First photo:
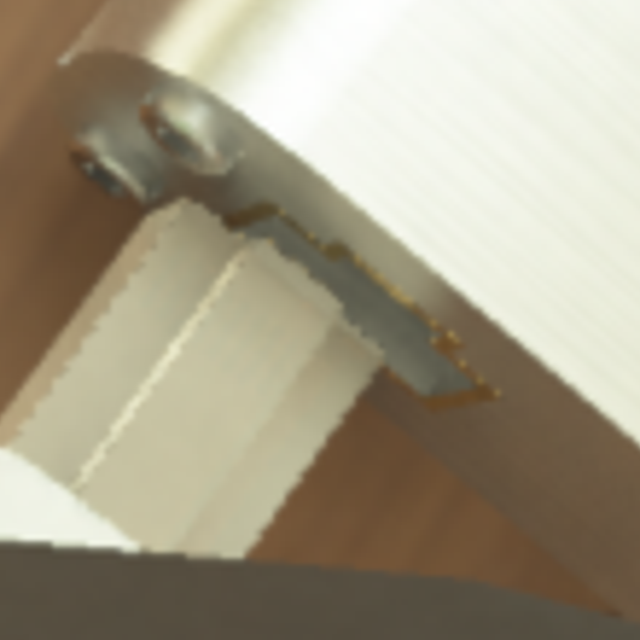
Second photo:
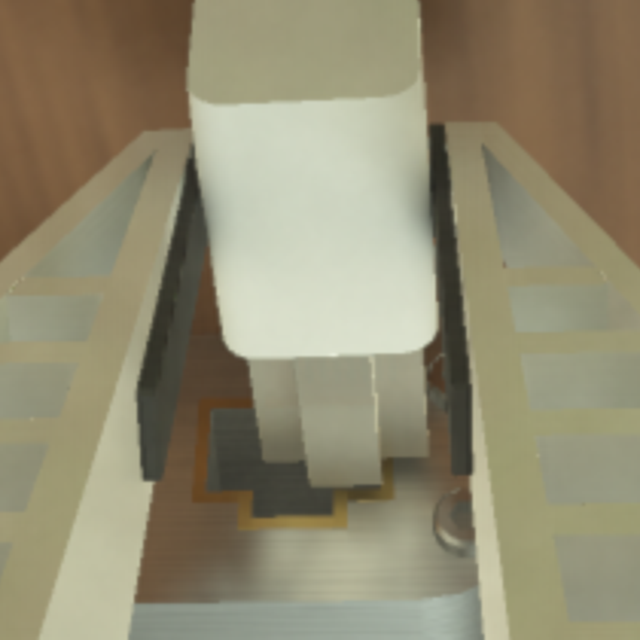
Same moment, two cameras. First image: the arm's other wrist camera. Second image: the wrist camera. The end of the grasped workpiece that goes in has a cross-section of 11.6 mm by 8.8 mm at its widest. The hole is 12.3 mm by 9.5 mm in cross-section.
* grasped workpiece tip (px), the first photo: [268, 279]
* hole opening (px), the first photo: [352, 308]
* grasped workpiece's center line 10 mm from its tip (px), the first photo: [145, 451]
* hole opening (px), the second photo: [293, 448]
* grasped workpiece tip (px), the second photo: [345, 423]
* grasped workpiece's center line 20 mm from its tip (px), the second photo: [325, 226]
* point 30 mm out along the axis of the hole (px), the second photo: [268, 140]
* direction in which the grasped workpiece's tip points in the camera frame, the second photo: [0.08, 0.80, 0.59]
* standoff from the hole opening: 1.2 mm
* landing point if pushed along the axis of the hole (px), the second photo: [346, 434]
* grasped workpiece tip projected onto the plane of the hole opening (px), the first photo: [283, 259]
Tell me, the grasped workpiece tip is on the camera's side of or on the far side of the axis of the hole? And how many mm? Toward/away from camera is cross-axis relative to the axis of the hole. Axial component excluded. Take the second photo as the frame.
0.9 mm to the far side
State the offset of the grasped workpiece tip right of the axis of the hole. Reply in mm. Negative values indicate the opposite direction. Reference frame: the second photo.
3.8
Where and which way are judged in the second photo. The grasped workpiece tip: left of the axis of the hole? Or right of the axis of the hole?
right
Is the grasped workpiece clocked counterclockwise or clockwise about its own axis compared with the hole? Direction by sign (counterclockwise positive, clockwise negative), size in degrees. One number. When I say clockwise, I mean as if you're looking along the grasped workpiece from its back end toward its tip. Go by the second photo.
0
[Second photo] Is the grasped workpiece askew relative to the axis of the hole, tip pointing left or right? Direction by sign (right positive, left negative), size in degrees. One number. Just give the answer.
2
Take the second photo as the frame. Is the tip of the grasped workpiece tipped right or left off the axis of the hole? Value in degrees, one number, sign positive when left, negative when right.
-2
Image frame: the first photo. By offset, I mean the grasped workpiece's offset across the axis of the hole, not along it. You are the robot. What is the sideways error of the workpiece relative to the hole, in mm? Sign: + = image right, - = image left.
-3.9 mm
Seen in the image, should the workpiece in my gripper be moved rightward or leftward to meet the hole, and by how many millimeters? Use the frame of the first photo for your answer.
Rightward, 3.9 mm
